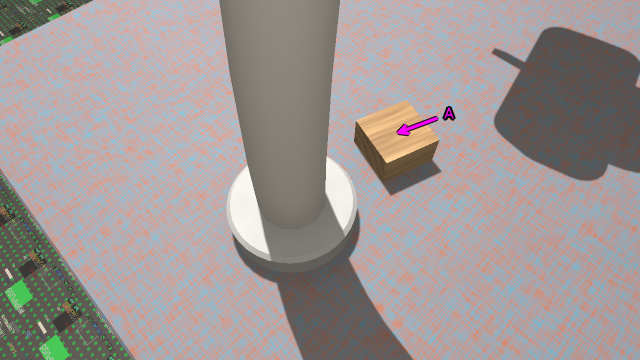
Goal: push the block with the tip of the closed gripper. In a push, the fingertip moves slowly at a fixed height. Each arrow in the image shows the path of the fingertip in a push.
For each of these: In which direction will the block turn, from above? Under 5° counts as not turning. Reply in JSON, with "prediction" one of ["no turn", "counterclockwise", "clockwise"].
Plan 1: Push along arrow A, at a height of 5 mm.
{"prediction": "counterclockwise"}
